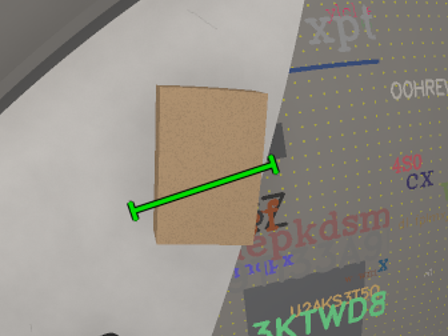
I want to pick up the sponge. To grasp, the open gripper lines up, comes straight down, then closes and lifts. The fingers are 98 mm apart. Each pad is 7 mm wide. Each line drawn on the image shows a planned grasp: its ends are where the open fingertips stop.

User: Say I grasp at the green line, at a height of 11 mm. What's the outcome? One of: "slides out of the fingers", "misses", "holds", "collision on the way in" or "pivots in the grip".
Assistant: holds
